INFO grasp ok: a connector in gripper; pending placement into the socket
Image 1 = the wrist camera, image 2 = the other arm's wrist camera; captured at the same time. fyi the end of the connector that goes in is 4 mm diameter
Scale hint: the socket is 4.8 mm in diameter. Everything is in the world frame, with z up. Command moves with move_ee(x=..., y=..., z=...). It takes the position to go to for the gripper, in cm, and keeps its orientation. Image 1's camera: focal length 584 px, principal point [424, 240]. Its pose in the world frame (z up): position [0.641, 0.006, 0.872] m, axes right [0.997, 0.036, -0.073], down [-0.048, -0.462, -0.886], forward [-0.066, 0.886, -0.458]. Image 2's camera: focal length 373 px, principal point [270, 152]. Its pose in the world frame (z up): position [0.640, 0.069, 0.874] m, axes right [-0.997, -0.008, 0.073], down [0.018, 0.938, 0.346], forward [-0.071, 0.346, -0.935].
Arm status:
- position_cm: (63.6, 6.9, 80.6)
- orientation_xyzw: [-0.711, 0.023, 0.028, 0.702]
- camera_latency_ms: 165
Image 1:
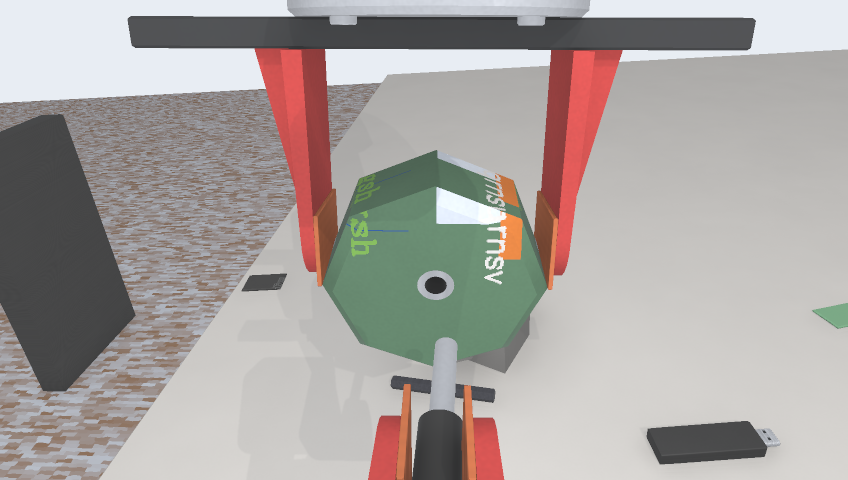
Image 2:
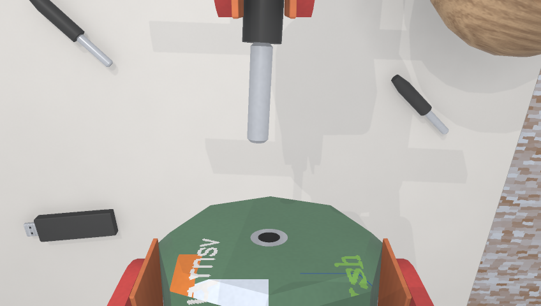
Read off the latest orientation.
[-0.711, 0.023, 0.028, 0.702]

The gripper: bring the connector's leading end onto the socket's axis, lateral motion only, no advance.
move_ee(x=63.4, y=6.9, z=80.2)

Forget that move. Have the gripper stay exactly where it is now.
move_ee(x=63.6, y=6.9, z=80.6)
